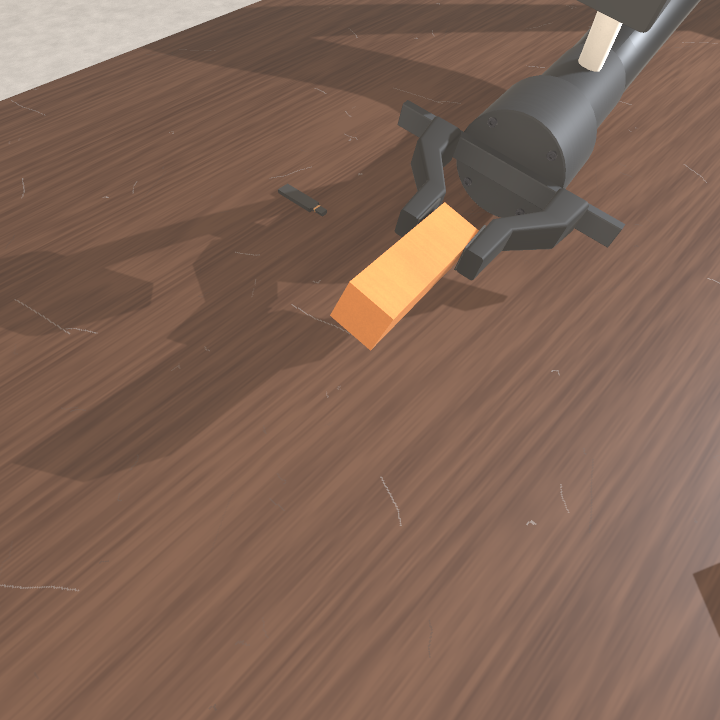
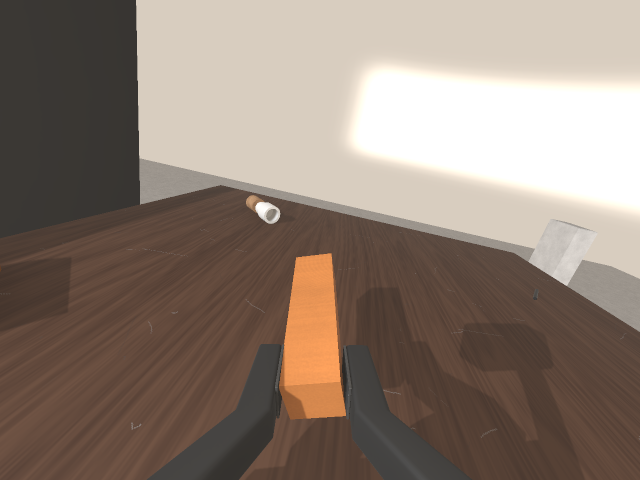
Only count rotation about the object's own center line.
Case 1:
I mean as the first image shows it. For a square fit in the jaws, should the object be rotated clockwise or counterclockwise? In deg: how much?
9.1 deg counterclockwise
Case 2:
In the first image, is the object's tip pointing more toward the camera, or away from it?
toward
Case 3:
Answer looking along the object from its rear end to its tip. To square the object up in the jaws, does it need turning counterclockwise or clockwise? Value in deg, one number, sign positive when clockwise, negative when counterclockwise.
+9.1
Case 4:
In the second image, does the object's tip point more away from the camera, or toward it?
away
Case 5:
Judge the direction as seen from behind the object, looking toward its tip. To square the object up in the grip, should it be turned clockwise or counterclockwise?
clockwise
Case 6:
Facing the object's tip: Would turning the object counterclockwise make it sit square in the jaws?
yes
